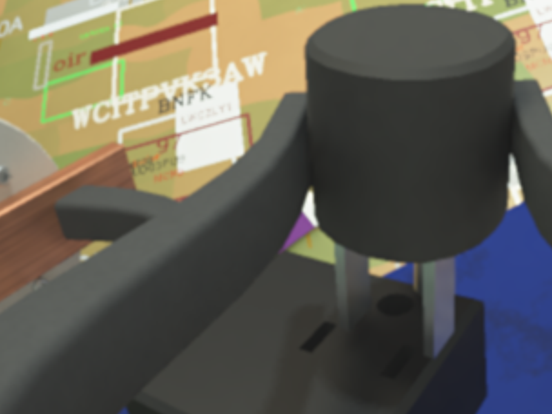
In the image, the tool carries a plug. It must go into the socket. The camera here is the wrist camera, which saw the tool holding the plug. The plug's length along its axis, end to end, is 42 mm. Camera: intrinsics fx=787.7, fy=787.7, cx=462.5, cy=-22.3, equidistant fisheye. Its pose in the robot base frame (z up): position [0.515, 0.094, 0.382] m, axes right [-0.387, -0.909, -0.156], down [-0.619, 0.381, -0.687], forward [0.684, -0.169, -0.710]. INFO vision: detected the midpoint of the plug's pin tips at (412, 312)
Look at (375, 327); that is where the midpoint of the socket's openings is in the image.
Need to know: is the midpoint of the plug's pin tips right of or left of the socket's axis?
right

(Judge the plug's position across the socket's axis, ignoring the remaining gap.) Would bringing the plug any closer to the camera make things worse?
No

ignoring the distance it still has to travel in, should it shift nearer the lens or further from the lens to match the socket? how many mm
nearer the lens, 1.5 mm

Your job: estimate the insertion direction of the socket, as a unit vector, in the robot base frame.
[-0.44, 0.29, -0.85]

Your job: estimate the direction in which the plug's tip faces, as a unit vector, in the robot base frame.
[-0.42, 0.35, -0.84]

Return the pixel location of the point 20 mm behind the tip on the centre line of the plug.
(411, 192)

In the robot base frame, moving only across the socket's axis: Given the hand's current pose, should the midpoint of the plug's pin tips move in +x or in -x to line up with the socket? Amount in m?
0.0001 m +x

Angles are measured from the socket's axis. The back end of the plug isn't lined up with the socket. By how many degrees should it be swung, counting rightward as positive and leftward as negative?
-4°

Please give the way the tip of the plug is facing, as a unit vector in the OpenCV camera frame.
[-0.02, 0.97, 0.25]

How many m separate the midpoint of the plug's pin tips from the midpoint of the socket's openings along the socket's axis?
0.0011 m

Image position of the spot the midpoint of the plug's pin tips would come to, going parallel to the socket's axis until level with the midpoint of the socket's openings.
(413, 317)

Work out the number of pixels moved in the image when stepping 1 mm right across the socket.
7.1
